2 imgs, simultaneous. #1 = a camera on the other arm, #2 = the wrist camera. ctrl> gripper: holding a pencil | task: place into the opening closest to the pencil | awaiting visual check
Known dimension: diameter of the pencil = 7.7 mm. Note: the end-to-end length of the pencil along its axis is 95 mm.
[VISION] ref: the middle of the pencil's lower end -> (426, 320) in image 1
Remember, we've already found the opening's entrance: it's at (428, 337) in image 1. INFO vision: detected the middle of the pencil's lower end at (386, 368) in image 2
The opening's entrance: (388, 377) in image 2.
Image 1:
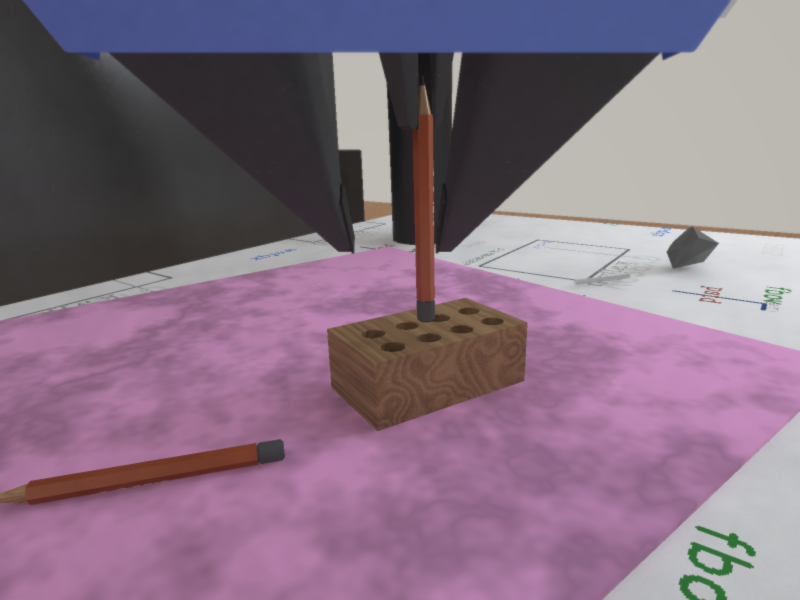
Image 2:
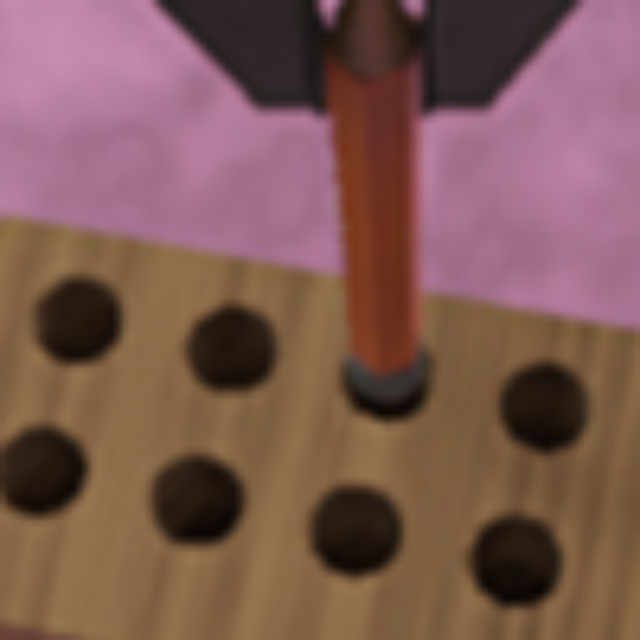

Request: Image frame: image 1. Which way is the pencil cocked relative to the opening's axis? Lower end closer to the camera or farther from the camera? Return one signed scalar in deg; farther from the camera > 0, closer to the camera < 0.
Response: 0
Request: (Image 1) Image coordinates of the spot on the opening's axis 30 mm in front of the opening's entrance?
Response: (427, 269)
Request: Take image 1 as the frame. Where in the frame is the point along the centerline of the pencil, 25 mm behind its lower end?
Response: (425, 262)
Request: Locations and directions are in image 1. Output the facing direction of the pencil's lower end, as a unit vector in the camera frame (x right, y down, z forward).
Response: [0.03, 0.95, 0.32]
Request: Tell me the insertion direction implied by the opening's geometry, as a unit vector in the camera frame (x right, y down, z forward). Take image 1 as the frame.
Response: [0.03, 0.95, 0.32]
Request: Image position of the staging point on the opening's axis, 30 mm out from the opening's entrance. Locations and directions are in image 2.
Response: (383, 286)
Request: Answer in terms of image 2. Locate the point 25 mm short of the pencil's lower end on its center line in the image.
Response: (383, 291)
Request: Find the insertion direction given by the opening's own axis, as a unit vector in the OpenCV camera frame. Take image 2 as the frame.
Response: [0.01, 0.31, 0.95]
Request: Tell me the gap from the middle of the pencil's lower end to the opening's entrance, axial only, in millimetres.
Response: 7.4
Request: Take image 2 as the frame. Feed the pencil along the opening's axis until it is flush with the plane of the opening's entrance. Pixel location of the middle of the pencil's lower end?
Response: (387, 389)
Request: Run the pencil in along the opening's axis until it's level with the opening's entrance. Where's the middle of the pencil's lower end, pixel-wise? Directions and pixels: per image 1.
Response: (426, 336)
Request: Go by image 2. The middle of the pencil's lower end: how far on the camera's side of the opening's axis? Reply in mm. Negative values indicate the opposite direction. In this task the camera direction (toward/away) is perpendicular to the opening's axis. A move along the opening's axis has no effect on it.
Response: 1.3
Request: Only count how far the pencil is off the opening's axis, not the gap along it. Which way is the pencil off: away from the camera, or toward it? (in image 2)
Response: toward
